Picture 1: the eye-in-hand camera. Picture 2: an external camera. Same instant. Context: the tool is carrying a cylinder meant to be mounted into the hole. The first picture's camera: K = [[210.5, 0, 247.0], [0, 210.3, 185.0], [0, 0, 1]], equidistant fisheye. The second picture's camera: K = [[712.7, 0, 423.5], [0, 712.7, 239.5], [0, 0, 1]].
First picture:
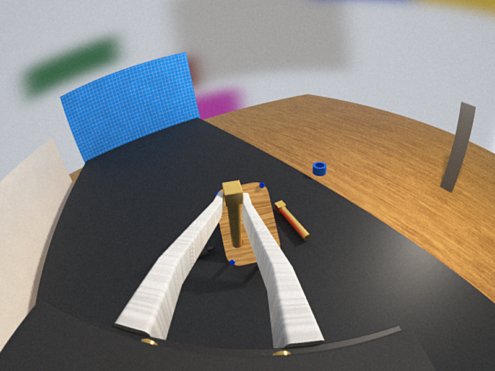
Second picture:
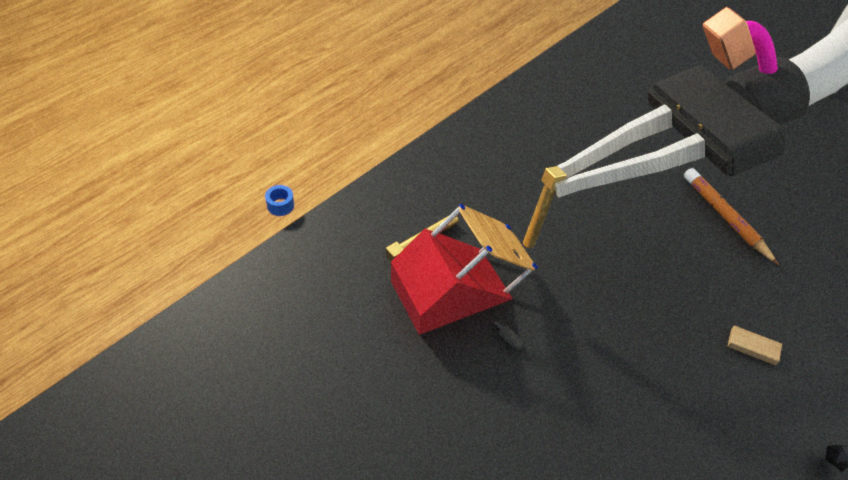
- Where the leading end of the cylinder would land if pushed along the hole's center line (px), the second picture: (517, 254)
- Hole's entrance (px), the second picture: (517, 253)
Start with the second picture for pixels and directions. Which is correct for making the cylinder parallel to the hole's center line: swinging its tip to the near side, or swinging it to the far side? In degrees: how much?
Near side, 27 deg
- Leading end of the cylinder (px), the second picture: (528, 243)
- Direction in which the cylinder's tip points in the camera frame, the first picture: [0.01, 0.72, 0.70]
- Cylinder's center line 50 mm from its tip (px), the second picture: (544, 202)
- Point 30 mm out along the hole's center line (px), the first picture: (236, 244)
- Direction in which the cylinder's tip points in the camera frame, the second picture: [-0.19, 0.74, 0.65]
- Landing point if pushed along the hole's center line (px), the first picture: (237, 242)
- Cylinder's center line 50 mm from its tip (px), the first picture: (234, 214)
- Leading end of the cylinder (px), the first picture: (237, 243)
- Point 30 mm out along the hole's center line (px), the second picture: (540, 232)
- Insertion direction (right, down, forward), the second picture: [-0.67, 0.65, 0.35]
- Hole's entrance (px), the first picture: (237, 242)
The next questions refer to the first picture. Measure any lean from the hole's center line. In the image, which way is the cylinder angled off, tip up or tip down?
Tip down
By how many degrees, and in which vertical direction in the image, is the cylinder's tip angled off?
33° down
